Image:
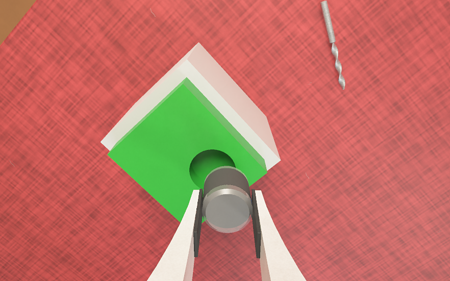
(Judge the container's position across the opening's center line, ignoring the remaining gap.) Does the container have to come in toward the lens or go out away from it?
in

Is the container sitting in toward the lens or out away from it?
out

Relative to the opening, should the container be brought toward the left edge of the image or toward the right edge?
It should be brought toward the left edge.

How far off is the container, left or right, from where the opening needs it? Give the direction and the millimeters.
8.8 mm right
